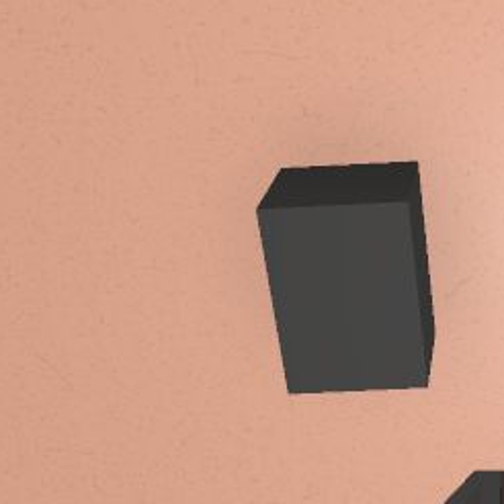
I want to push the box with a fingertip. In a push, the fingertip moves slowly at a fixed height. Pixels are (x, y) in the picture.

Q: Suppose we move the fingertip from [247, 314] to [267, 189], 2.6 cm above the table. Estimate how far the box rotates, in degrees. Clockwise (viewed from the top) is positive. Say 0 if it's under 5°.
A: 12
